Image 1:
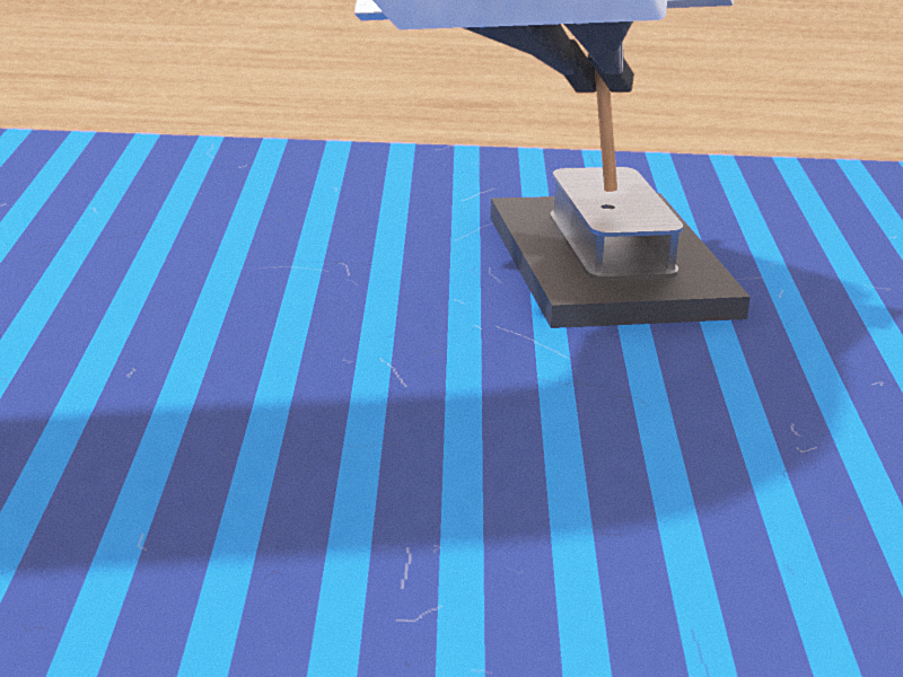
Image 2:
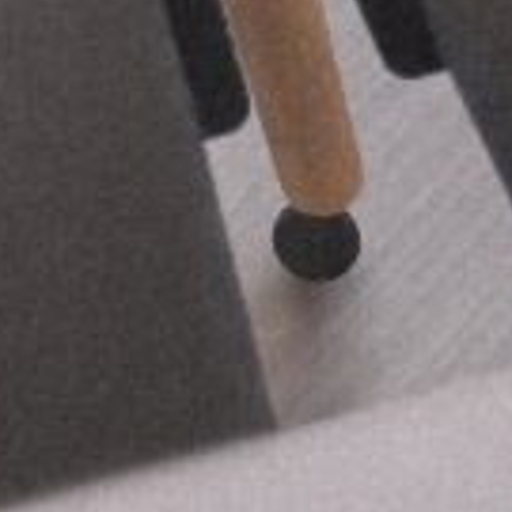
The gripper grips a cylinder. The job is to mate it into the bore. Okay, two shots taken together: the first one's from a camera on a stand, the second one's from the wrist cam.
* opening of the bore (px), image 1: [607, 206]
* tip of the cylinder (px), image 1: [610, 189]
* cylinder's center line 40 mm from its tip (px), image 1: [603, 88]
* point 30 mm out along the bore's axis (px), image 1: [614, 132]
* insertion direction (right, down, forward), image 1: [-0.04, 0.90, 0.43]
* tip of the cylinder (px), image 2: [321, 175]
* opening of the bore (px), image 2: [316, 239]
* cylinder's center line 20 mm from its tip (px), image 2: [278, 23]
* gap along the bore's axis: 6.8 mm
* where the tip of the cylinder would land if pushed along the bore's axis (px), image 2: [316, 223]
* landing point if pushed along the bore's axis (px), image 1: [609, 206]
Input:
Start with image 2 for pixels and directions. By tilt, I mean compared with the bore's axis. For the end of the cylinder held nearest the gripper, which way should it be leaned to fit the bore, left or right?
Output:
right
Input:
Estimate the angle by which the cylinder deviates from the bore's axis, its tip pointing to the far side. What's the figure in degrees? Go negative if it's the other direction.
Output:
3.0
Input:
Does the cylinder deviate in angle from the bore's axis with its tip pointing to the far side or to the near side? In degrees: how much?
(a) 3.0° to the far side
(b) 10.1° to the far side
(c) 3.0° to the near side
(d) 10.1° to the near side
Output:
a
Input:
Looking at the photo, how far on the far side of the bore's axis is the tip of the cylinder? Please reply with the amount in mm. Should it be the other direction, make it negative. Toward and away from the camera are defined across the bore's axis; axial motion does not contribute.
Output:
1.0
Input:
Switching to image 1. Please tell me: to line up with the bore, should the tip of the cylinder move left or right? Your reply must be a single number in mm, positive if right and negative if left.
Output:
-0.6
